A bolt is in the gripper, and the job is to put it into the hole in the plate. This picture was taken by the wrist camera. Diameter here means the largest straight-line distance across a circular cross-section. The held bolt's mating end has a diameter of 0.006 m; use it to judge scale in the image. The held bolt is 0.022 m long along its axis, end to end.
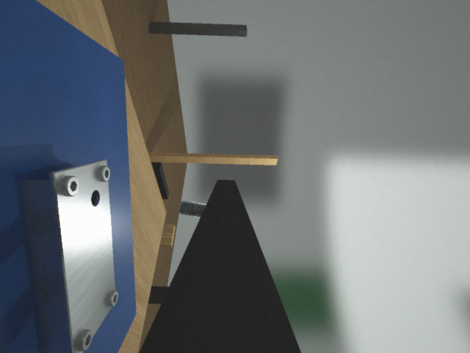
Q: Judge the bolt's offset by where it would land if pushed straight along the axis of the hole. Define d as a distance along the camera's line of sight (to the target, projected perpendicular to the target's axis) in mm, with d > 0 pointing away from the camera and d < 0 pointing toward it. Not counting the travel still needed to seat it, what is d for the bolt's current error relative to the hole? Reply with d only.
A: 2.1
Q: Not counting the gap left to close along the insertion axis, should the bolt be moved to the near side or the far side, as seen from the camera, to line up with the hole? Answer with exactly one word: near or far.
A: near
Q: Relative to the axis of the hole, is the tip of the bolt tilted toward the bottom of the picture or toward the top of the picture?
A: Up
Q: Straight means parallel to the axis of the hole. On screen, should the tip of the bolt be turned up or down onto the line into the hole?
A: down
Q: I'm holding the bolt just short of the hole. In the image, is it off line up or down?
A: down
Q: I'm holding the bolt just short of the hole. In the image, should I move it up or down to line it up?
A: up
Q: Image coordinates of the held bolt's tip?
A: x=181, y=207
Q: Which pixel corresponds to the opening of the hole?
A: x=95, y=198
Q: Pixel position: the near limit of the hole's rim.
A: x=91, y=198
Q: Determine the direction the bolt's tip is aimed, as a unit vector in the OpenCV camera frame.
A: [-0.97, -0.14, 0.20]
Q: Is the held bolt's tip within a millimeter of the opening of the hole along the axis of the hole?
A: No
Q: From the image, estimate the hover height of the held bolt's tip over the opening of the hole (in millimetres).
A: 34.6 mm
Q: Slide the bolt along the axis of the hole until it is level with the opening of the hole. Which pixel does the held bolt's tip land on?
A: x=97, y=205
